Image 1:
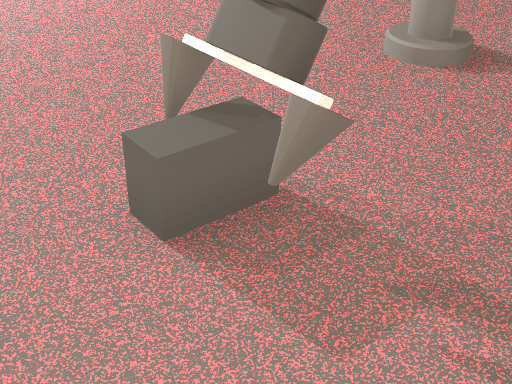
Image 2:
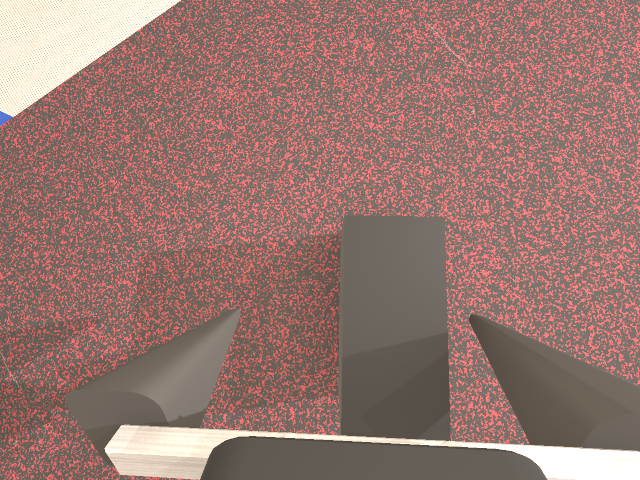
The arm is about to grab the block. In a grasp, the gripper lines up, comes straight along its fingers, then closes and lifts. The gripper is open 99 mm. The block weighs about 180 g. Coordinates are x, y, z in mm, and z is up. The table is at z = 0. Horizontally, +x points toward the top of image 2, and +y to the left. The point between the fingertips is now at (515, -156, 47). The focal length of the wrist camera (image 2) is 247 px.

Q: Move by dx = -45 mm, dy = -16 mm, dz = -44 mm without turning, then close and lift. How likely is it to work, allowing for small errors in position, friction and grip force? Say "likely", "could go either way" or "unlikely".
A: could go either way

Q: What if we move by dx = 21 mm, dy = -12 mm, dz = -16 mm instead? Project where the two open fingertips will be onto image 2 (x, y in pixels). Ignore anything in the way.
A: (276, 265) and (474, 267)

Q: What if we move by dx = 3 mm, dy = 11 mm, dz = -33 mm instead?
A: (243, 296) and (417, 299)
